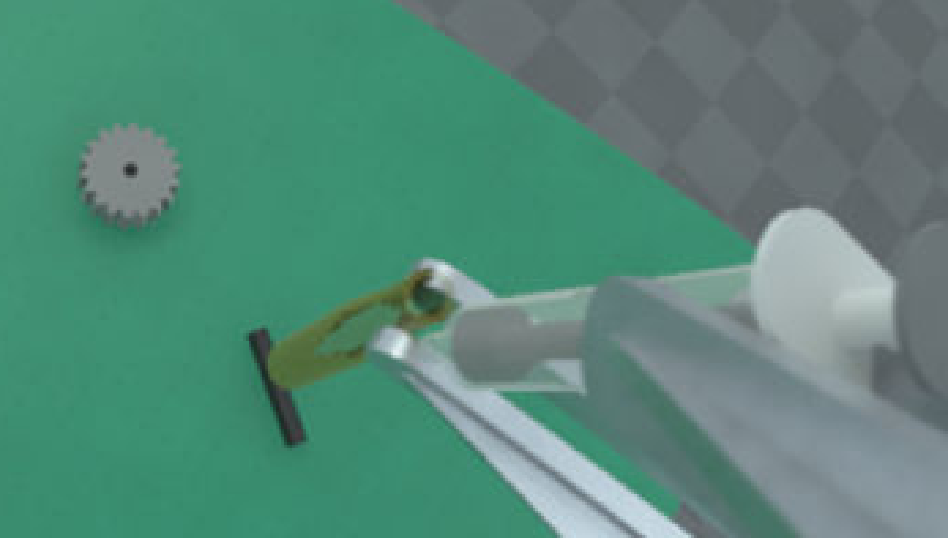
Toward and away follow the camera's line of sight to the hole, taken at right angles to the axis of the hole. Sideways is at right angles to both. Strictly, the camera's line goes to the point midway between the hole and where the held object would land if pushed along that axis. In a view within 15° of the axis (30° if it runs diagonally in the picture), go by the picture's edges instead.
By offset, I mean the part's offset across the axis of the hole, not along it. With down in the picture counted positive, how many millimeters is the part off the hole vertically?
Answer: 7.9 mm
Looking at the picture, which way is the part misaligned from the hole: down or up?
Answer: Down
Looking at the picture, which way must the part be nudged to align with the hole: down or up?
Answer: Up
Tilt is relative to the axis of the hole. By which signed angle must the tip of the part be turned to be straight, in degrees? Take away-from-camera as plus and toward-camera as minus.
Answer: +7°
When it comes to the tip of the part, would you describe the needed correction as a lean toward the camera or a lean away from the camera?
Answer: Away
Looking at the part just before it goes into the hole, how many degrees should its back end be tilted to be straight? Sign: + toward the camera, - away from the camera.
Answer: +7°
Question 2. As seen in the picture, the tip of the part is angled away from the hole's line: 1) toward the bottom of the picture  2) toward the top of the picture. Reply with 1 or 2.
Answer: 2
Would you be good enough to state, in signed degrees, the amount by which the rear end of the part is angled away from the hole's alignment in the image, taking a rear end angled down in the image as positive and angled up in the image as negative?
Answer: +8°
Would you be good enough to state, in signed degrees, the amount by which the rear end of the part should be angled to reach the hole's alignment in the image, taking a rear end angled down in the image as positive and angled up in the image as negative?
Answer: -8°
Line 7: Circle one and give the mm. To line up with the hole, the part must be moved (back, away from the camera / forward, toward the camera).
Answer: Back, away from the camera, 4.7 mm
